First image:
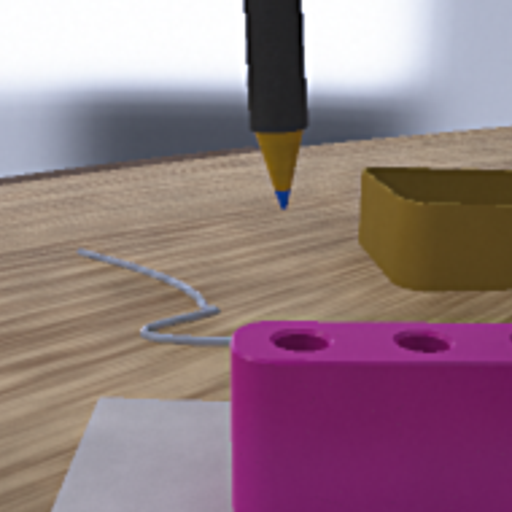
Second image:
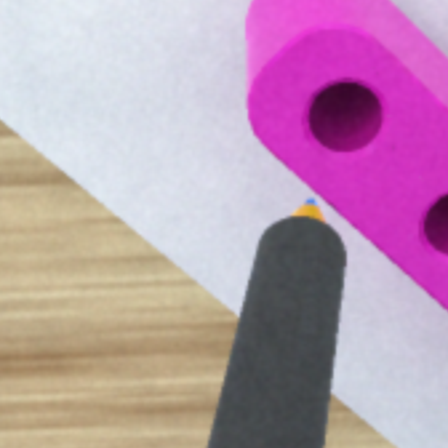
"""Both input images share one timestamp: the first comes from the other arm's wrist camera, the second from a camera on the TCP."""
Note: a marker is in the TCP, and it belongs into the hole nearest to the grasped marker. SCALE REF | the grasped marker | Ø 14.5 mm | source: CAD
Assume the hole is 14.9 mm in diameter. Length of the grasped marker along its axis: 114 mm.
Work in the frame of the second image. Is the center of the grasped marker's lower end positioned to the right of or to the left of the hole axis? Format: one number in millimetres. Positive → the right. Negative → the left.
-8.6
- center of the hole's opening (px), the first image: x=301, y=339
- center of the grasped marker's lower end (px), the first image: x=283, y=208
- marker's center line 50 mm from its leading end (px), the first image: x=273, y=8
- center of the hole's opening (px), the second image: x=346, y=120
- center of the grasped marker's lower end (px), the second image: x=311, y=202
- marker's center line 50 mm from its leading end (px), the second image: x=284, y=350
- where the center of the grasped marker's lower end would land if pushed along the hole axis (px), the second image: x=302, y=121
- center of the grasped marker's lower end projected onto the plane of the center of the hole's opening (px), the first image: x=279, y=347
